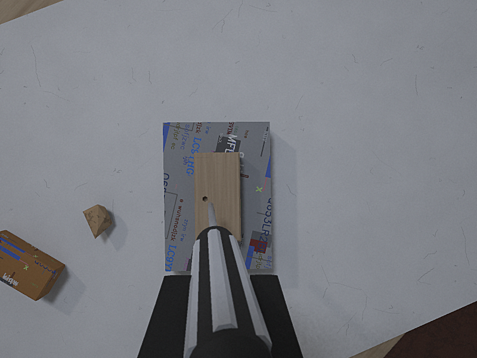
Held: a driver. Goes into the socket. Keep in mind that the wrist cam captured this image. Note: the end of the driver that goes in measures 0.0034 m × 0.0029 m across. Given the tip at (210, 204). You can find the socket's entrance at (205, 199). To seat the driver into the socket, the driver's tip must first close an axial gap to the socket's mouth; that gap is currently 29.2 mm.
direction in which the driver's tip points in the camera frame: [-0.10, -0.11, 0.99]
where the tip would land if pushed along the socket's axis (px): (212, 201)

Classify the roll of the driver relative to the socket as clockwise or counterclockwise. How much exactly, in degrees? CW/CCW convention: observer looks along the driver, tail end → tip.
Unclear from this view: probably between 29° clockwise and 17° counterclockwise. I'd look again from closer, or from another side.

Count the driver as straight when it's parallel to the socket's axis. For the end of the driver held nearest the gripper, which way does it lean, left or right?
right

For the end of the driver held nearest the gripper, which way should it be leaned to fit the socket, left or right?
left

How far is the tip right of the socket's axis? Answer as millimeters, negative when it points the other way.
5

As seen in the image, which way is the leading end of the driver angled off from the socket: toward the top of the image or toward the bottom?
top

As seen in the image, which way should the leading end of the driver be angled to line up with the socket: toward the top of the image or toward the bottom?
bottom
